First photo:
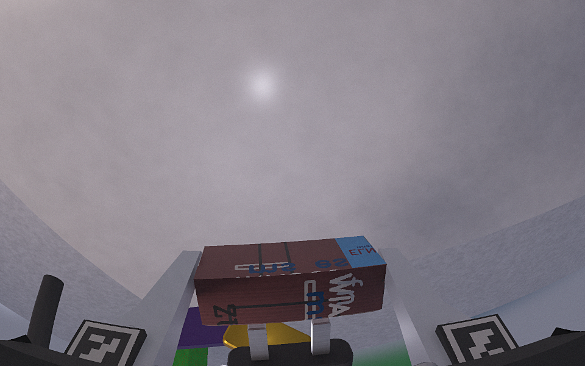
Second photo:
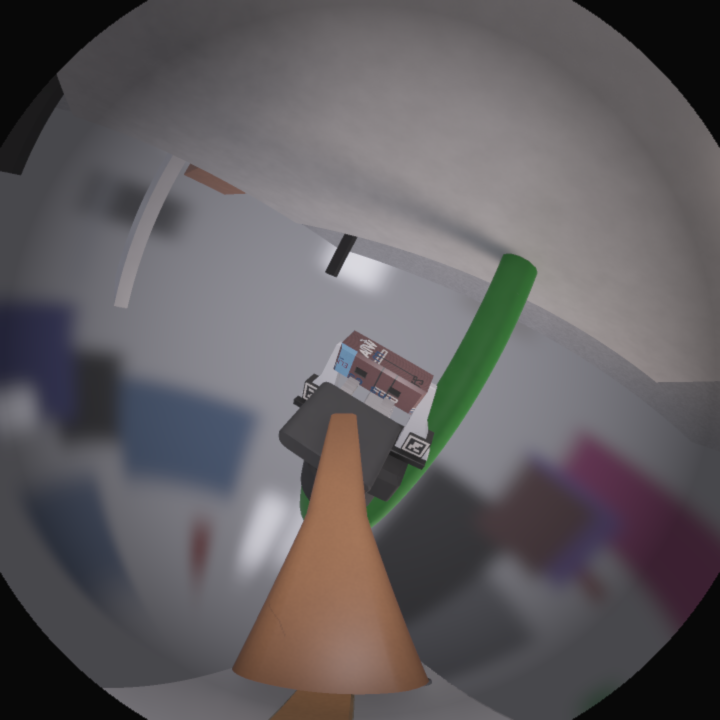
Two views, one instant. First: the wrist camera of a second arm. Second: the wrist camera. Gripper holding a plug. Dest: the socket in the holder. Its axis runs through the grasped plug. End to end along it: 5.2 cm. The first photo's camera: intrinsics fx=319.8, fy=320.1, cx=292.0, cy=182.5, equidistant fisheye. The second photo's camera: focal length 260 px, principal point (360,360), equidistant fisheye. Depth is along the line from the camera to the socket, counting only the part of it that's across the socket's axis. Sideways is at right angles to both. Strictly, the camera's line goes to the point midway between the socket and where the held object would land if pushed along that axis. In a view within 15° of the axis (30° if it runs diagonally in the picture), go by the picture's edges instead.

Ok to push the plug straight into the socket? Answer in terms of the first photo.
Yes. It's lined up and straight, so push it straight in.
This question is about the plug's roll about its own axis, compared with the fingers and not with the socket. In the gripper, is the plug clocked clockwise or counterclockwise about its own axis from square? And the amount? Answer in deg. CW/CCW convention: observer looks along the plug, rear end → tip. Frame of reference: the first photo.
clockwise, 18°
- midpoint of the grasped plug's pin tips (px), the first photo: (288,323)
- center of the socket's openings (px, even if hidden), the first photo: (288,304)
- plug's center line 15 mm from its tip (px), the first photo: (290,354)
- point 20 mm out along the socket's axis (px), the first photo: (290,347)
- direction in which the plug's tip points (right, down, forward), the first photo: [-0.03, -0.97, -0.22]
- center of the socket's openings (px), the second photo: (377,382)
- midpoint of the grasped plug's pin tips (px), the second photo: (371,391)
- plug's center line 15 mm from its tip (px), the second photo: (359,409)
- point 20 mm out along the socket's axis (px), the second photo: (362,405)
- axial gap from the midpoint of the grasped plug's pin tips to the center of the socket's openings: 7.9 mm
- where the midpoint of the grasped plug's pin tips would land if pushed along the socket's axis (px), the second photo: (377,382)
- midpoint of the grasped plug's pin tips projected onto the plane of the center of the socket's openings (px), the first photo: (288,304)
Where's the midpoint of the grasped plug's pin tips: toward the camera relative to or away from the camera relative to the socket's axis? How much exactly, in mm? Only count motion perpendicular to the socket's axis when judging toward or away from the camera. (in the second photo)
away, 0.1 mm
